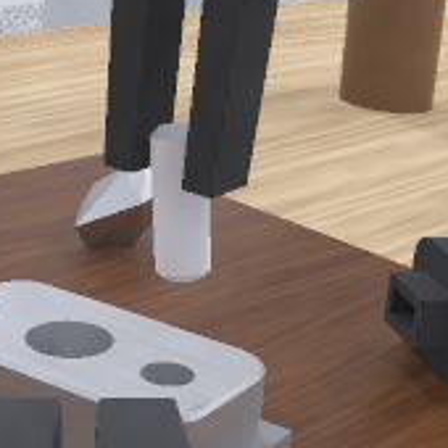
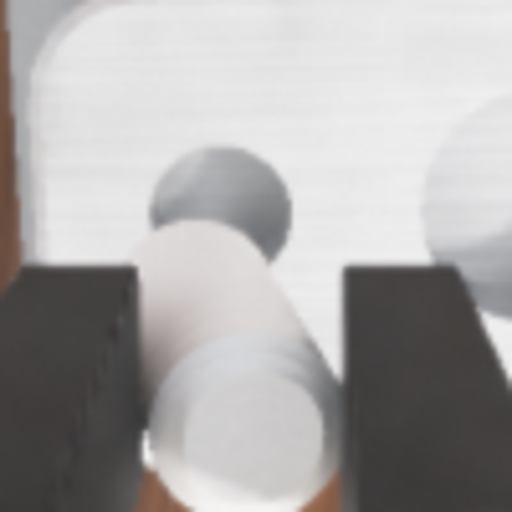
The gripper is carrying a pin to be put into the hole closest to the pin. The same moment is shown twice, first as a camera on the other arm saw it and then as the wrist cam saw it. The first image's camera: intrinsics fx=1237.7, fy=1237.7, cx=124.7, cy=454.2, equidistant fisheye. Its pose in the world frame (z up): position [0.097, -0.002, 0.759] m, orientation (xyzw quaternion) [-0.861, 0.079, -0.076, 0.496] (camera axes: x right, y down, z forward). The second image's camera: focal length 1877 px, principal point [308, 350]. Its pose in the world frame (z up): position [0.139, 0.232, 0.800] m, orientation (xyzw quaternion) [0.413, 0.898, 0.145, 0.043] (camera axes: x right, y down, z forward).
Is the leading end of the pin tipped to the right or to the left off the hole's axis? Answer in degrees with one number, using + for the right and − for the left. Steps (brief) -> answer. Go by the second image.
Leading end at [191, 292]
30 mm back along its center line: [242, 411]
If it were straight, that would be at [183, 414]
The difference has a component of 58.7 px to the right
At about 15.32 px/mm, that's 58.7 / 15.32 = 3.8 mm
Its back end leans asin(3.8 / 30) = 7° that way, so its leading end points to the left
=> -7
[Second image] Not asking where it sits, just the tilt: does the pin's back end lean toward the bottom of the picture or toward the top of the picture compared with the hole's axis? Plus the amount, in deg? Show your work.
Leading end at [191, 292]
30 mm back along its center line: [242, 411]
If it were straight, that would be at [183, 414]
The difference has a component of 1.3 px toward the top of the picture
At about 14.46 px/mm, that's 1.3 / 14.46 = 0.1 mm
Its back end leans asin(0.1 / 30) = 0° that way
=> 0°
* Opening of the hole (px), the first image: [167, 374]
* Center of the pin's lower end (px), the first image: [183, 276]
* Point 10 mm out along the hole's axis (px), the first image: [170, 336]
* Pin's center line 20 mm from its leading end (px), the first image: [180, 192]
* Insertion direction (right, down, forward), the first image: [-0.05, 0.87, 0.50]
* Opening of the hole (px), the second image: [220, 215]
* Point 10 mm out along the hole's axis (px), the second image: [220, 241]
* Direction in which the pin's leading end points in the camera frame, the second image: [-0.17, -0.29, 0.94]
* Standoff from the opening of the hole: 26.0 mm
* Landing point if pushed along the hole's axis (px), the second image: [196, 218]
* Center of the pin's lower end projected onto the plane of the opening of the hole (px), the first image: [175, 376]
